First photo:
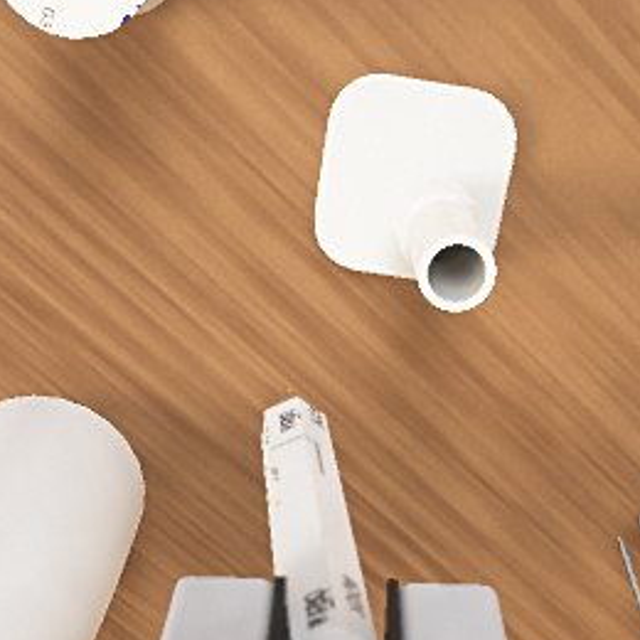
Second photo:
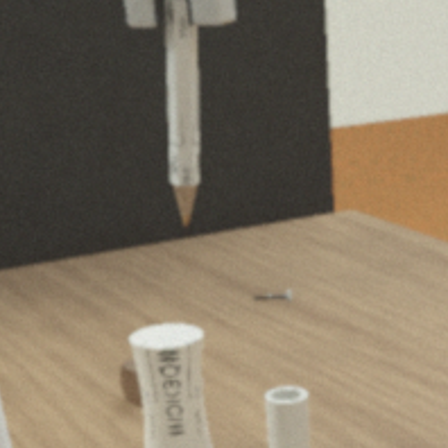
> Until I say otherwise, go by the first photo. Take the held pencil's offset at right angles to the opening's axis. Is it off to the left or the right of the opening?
left
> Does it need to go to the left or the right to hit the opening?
right
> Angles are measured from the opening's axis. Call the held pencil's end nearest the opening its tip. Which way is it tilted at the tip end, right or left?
left
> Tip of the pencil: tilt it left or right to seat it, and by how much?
Right by 5°
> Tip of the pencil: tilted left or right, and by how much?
Left by 5°
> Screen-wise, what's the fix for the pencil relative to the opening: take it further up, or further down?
Take it further up on the screen.
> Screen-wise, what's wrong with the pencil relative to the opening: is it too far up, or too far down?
It's too far down on the screen.
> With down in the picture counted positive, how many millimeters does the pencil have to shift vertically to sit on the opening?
-1.8 mm
